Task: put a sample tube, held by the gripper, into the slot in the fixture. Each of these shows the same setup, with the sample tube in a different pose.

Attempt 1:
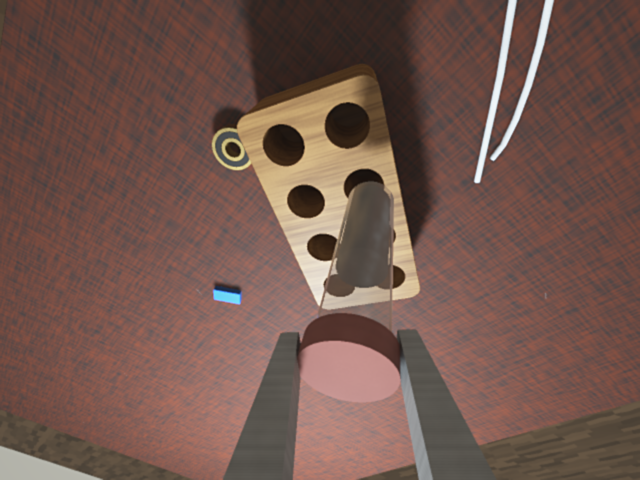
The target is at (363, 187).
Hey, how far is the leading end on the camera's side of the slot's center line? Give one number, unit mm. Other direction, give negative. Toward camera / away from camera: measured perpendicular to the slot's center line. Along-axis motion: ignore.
4

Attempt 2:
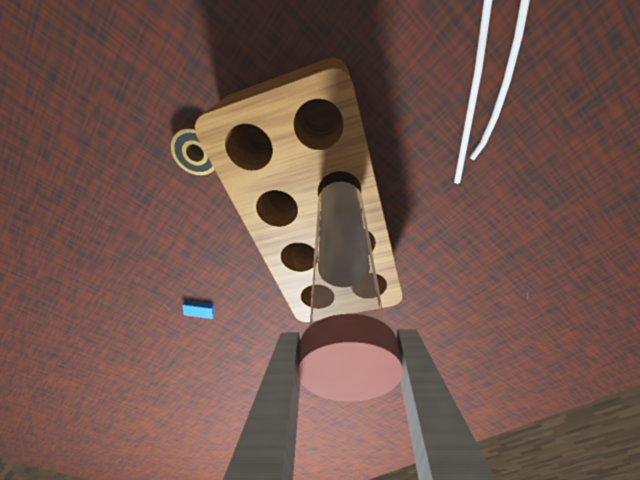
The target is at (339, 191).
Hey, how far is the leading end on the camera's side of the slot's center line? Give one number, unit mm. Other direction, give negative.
-2

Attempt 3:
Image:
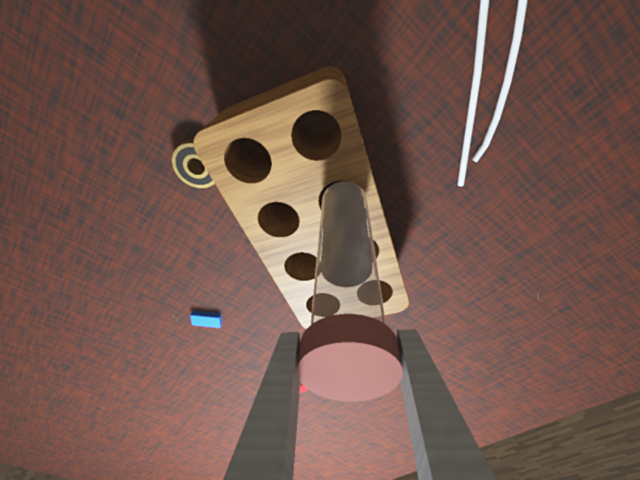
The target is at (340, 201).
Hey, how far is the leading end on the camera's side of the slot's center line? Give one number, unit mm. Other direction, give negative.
2

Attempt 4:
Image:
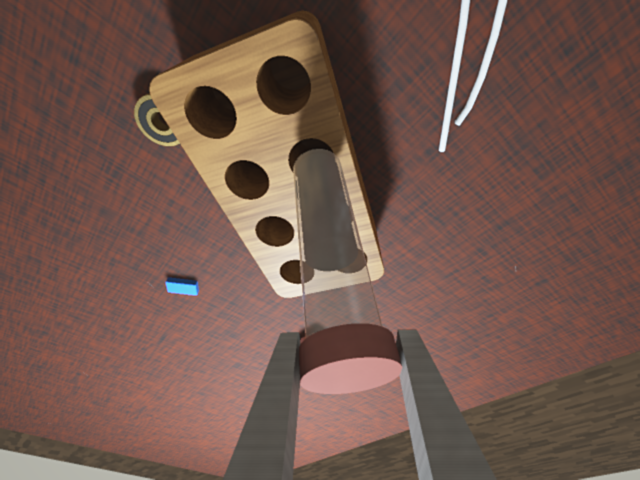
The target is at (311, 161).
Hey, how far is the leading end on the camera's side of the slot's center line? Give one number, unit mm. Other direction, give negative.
1

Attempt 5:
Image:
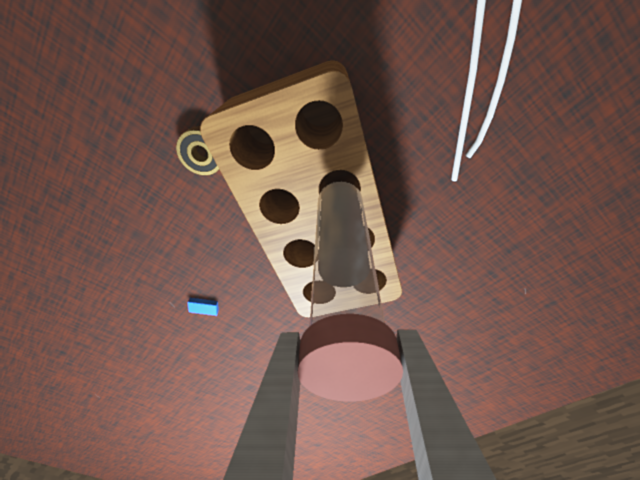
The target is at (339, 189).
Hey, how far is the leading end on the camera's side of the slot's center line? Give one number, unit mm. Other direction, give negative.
0

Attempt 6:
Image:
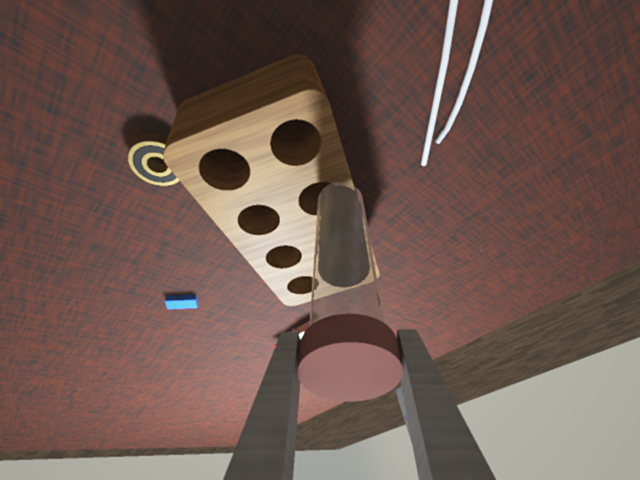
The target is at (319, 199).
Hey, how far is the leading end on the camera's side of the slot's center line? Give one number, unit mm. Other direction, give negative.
3

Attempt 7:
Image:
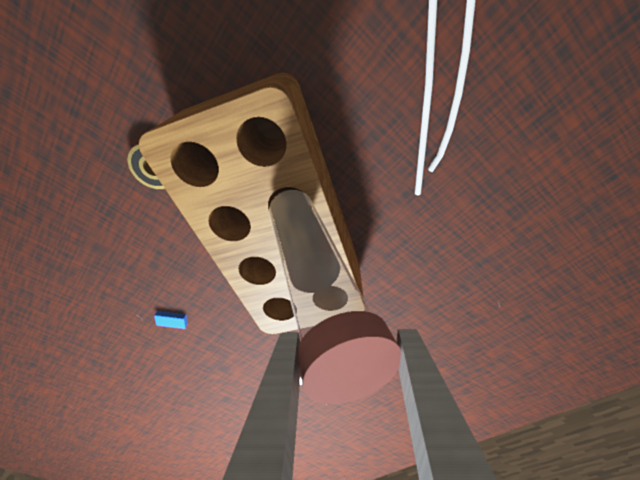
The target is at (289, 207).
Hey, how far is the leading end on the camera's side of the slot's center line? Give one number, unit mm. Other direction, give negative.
2

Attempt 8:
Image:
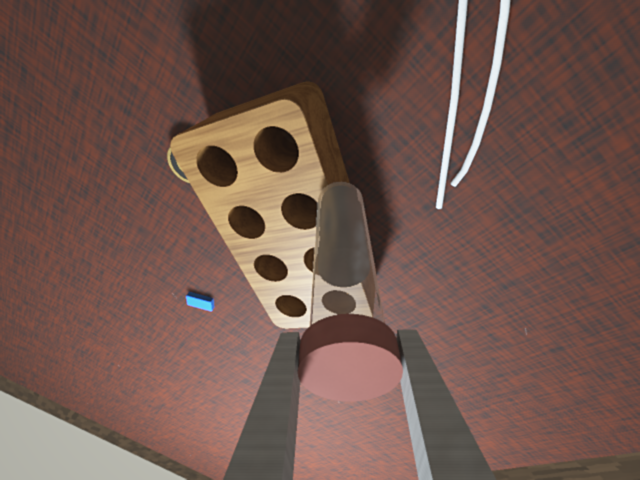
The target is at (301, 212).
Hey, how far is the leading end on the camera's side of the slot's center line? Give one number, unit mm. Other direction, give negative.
20
